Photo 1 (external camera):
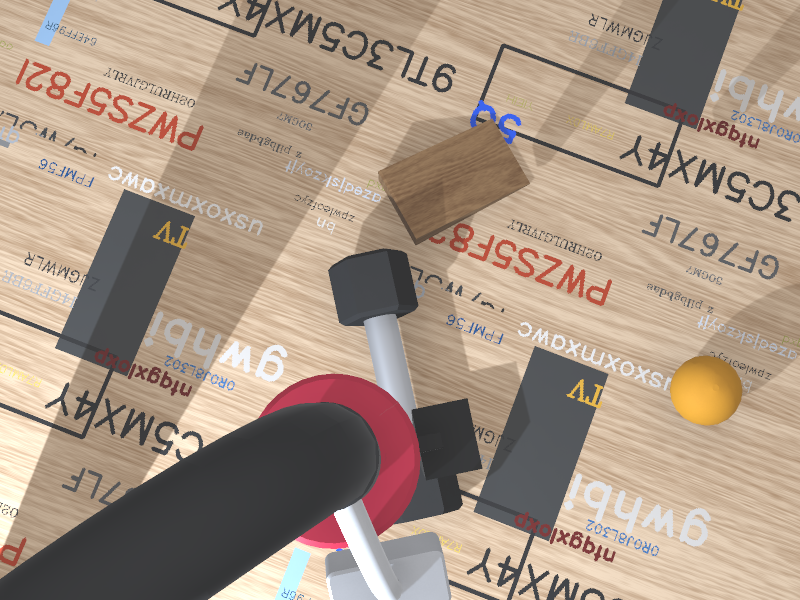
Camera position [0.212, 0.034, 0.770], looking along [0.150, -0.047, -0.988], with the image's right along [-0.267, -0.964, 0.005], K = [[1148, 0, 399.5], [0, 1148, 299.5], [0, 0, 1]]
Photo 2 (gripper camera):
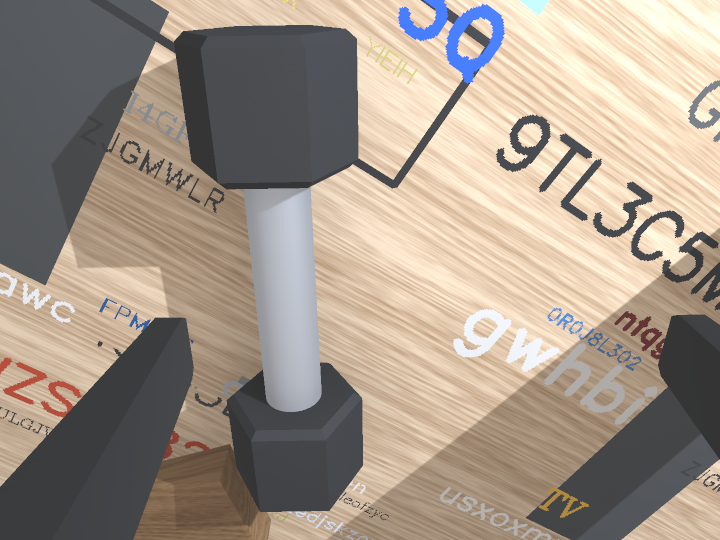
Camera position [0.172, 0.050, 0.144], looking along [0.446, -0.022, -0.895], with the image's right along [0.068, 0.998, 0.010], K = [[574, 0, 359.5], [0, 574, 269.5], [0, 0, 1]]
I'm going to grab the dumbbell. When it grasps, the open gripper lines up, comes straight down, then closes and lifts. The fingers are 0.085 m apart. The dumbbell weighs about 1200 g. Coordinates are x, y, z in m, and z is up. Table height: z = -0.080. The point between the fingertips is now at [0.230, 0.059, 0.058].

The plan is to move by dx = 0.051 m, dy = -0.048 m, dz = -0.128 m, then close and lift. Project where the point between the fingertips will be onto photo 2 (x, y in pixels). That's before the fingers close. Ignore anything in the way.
[280, 279]

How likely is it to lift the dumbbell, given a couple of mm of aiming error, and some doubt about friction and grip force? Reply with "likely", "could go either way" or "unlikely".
likely

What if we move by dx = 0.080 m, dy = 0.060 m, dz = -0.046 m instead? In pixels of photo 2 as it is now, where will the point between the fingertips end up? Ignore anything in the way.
[609, 464]

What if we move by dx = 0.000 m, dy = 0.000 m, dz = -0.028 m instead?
[413, 271]

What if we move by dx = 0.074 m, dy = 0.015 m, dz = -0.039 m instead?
[467, 474]
